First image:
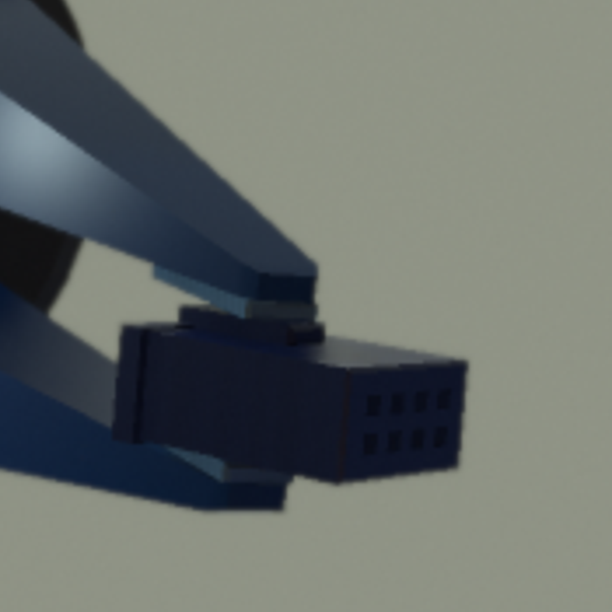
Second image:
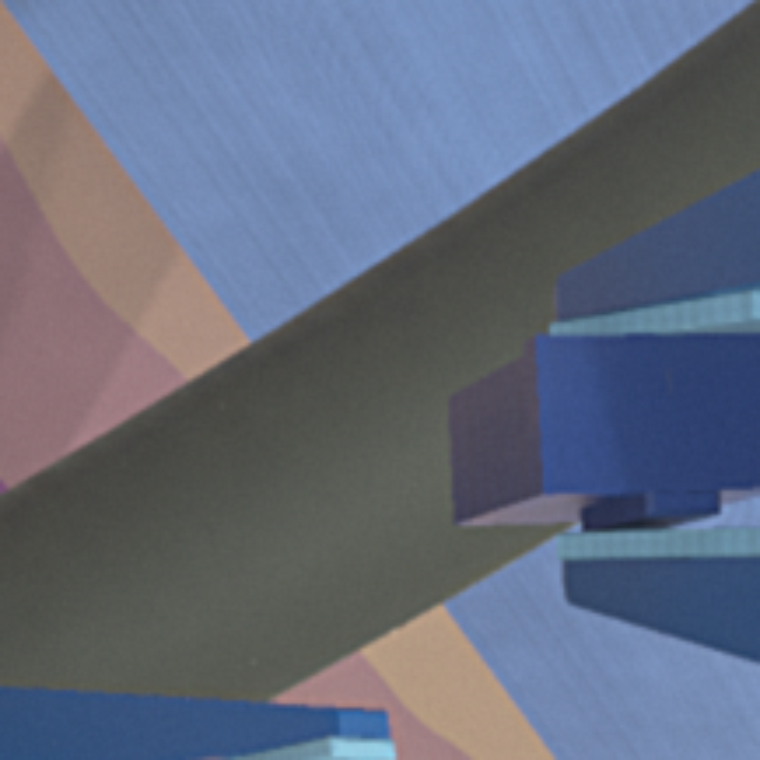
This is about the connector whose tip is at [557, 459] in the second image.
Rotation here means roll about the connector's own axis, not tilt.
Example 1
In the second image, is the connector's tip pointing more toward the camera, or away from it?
away

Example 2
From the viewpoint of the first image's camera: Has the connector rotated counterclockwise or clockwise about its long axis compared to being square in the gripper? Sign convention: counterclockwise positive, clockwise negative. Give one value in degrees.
0.0
